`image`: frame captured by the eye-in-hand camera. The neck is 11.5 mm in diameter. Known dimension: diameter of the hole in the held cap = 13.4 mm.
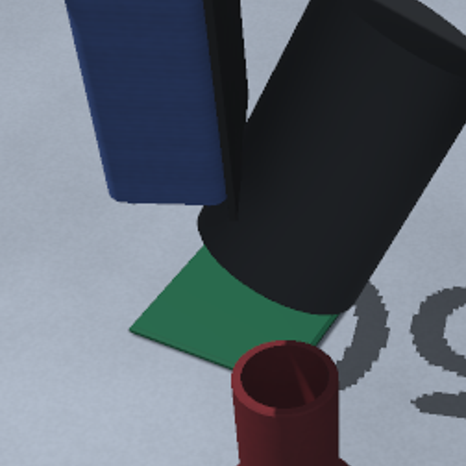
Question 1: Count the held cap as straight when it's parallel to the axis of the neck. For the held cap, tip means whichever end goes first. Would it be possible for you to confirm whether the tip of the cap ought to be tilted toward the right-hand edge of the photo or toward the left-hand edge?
It ought to be tilted toward the right-hand edge.
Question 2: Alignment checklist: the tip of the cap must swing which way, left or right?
right
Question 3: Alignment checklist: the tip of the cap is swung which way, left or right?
left
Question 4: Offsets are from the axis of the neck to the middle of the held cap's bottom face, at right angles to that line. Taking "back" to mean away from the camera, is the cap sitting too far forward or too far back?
too far forward
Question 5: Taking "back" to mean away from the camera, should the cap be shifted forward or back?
back
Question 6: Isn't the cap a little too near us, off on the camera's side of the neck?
Yes
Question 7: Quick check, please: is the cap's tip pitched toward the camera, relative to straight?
Yes
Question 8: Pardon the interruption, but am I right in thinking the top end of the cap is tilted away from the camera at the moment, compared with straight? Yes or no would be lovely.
Yes
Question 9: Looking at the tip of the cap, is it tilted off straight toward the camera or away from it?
Toward
